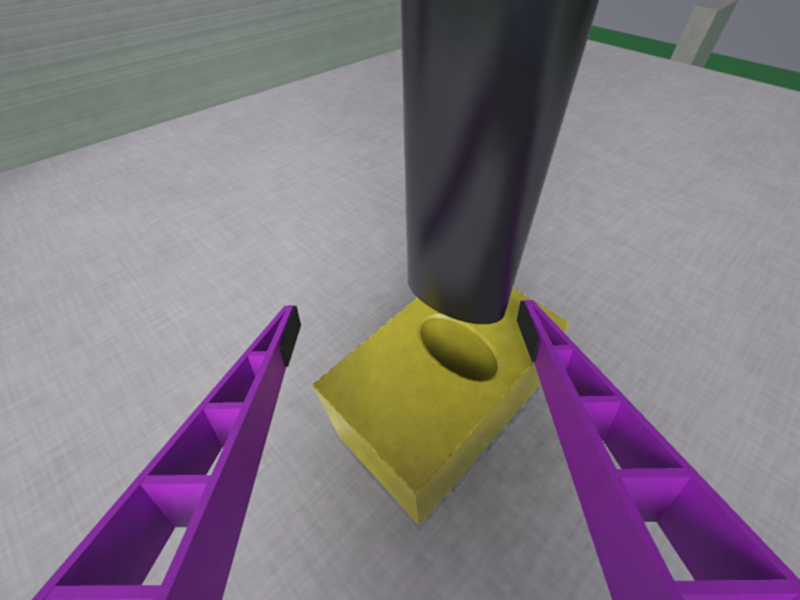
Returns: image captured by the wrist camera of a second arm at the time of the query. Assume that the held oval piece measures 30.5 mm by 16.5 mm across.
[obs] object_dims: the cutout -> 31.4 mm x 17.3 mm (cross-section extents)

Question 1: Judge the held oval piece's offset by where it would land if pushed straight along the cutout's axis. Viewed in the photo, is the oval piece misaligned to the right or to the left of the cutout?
Left
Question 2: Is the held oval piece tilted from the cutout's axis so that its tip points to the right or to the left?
left
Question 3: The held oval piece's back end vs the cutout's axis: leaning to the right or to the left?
right
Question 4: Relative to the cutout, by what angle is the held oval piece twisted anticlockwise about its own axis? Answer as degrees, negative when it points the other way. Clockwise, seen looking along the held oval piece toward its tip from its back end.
12
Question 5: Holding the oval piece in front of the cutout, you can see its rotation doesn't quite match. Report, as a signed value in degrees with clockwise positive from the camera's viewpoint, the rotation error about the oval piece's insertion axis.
-12 degrees
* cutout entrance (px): (457, 346)
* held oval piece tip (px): (454, 293)
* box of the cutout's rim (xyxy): [419, 316, 497, 379]
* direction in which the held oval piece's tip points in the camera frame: [0.03, 0.62, 0.78]
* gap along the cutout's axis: 28 mm
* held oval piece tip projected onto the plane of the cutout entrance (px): (450, 345)
